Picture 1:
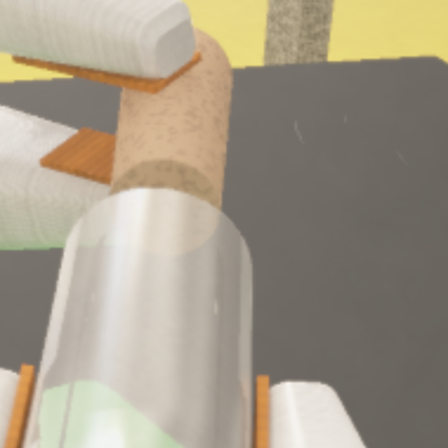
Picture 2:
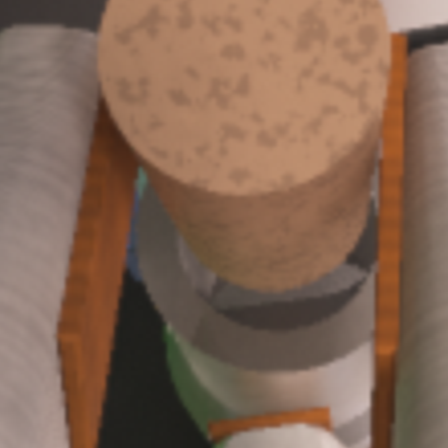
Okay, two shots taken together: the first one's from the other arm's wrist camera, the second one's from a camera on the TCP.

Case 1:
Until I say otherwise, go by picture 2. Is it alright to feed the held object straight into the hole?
Yes. It's lined up and straight, so push it straight in.
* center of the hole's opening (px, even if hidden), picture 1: [158, 271]
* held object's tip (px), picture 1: [164, 209]
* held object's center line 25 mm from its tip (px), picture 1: [176, 98]
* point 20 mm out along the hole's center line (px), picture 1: [168, 168]
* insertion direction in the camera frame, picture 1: [0.00, 0.70, -0.71]
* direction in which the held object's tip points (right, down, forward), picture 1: [0.00, 0.70, -0.71]
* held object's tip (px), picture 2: [271, 194]
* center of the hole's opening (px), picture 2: [278, 231]
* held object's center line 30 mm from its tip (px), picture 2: [245, 56]
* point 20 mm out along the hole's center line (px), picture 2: [265, 162]
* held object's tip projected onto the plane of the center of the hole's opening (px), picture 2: [278, 231]
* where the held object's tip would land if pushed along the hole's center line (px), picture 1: [158, 271]
